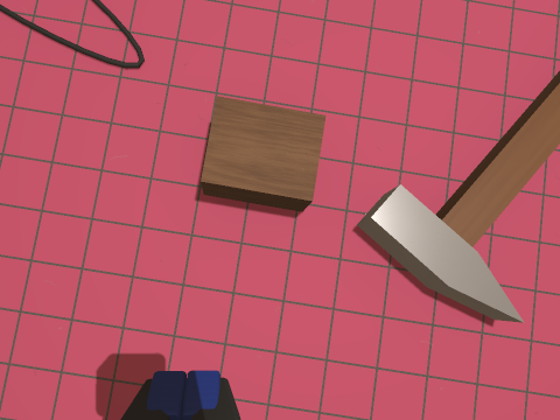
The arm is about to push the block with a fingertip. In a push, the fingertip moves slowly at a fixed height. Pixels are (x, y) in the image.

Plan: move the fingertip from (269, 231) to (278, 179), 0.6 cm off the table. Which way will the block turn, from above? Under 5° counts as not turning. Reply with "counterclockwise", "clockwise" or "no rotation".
counterclockwise
